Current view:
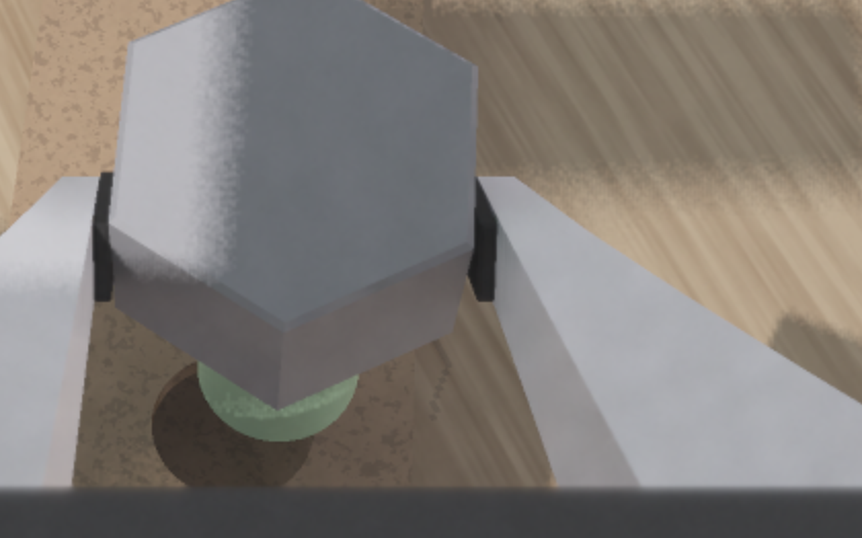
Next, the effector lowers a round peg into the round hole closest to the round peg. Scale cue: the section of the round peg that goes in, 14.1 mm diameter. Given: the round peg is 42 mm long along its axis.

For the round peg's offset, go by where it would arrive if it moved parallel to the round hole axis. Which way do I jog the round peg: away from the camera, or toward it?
toward

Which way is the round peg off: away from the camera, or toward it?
away

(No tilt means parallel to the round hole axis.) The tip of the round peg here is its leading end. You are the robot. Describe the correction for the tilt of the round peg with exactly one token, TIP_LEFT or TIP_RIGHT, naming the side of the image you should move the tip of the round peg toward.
TIP_LEFT

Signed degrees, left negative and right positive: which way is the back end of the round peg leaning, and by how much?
-2°

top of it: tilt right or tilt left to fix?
right

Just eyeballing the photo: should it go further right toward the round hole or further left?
It should go further left.

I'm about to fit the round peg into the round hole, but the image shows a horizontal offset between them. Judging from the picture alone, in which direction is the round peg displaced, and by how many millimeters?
Right, 3.2 mm.

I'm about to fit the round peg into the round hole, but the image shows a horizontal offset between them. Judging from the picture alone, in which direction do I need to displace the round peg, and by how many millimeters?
Left, 3.2 mm.

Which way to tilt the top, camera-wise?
Away from the camera.
